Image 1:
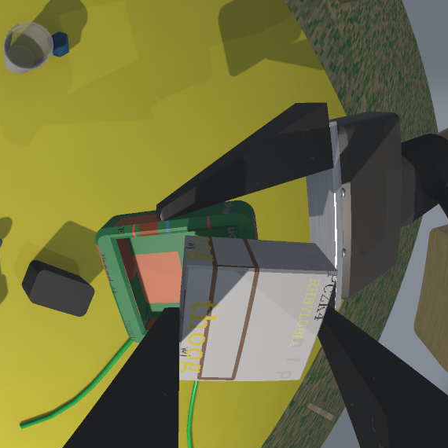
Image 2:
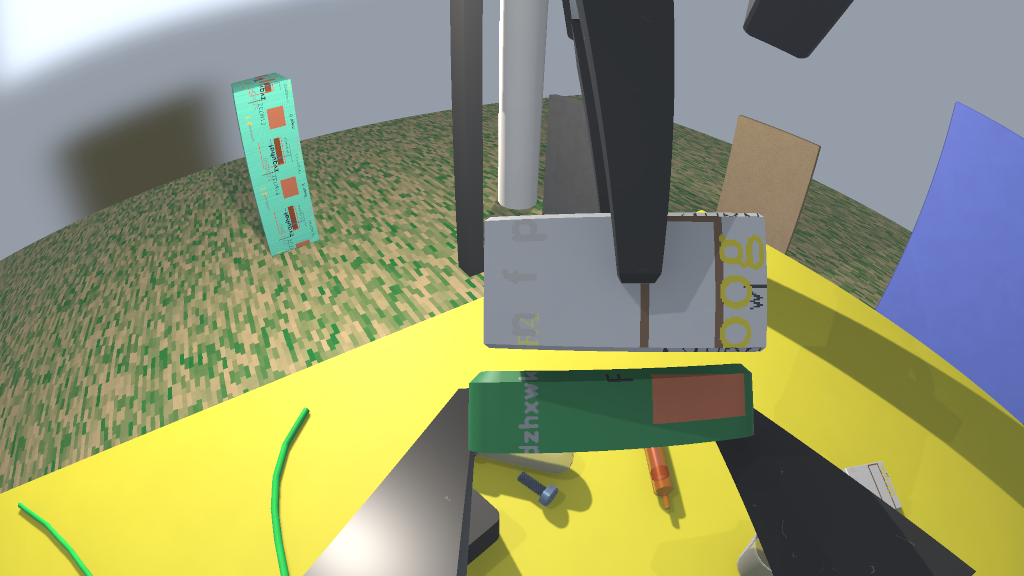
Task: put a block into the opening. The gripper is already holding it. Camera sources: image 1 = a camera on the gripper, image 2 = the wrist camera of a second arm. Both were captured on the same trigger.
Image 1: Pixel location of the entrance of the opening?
(183, 288)

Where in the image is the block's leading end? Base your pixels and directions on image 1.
(242, 295)

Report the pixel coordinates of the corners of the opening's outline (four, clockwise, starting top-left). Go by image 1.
(114, 240), (234, 229), (247, 330), (144, 332)

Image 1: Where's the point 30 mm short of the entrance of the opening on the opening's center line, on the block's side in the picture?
(164, 337)

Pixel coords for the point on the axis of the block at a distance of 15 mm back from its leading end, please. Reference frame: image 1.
(249, 319)

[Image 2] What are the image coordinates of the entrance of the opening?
(604, 376)

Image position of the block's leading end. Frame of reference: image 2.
(624, 339)

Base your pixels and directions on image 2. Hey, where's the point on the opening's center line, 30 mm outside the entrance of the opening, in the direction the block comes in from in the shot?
(599, 268)

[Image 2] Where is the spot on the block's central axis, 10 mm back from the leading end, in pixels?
(625, 292)

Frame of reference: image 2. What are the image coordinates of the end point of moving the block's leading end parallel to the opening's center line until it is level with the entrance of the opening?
(625, 370)

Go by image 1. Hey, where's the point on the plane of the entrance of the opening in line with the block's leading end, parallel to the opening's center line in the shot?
(243, 286)

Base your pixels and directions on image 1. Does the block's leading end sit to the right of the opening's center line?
Yes

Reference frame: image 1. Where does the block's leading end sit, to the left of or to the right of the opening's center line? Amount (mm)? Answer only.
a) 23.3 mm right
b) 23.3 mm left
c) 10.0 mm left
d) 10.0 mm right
a

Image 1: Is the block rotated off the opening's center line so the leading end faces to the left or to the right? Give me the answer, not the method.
Left

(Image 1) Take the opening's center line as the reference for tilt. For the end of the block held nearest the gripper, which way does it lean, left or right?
right

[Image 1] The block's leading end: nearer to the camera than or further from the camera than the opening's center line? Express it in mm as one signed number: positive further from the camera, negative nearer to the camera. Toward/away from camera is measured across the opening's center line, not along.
-7.6

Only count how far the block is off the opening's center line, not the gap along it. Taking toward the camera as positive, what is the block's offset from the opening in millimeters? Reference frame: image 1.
7.6 mm

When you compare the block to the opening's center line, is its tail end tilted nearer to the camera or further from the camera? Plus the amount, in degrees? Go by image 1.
5° nearer

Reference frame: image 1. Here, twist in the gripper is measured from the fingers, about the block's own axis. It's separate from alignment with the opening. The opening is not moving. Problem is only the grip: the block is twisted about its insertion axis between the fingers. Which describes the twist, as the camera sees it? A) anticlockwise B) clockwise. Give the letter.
B

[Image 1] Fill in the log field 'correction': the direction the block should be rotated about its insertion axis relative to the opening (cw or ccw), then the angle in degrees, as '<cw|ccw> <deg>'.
ccw 16

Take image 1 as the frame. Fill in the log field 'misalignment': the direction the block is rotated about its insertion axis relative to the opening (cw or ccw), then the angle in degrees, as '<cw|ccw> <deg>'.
cw 16

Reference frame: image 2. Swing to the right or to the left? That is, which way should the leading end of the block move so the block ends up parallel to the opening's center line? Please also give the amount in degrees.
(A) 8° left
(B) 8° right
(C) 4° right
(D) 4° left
C

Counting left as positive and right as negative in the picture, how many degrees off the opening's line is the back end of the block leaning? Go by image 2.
-4°
